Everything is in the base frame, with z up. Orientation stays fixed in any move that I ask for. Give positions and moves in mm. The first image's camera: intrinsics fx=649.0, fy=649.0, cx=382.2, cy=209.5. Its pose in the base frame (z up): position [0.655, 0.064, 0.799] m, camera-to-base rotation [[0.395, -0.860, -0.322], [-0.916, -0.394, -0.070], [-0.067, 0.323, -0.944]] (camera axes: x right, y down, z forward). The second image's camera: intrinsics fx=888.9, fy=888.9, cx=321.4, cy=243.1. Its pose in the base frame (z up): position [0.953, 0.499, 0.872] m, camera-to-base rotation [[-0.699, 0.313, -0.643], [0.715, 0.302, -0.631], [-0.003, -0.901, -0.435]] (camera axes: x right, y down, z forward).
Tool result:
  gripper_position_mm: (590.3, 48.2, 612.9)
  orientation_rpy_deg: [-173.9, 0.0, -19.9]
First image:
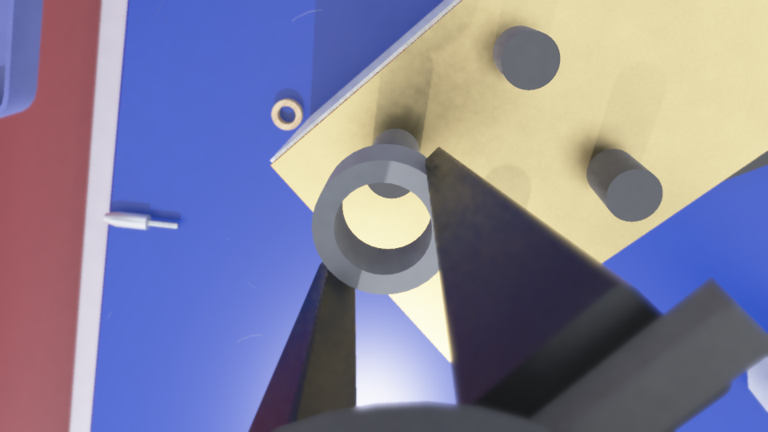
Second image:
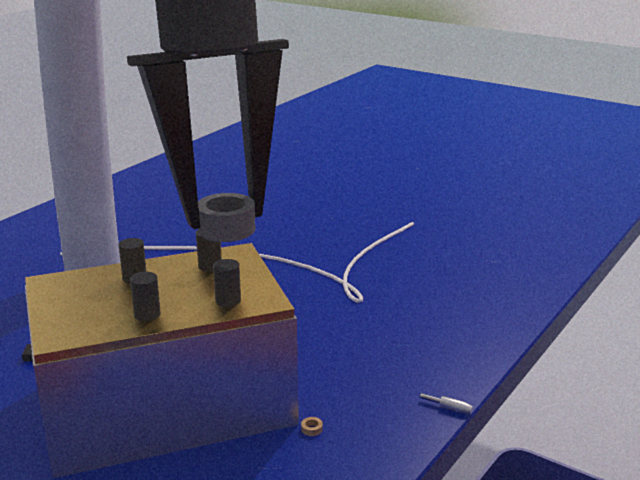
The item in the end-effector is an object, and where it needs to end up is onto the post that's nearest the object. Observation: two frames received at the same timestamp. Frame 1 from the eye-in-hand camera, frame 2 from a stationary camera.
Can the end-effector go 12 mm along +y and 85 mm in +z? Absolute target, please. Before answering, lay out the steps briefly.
Now at (590.3, 48.2, 612.9)
Move by (0.0, 12.0, 85.0)
x: 590.3 + 0.0 = 590.3
y: 48.2 + 12.0 = 60.2
z: 612.9 + 85.0 = 697.9
Final answer: (590.3, 60.2, 697.9)
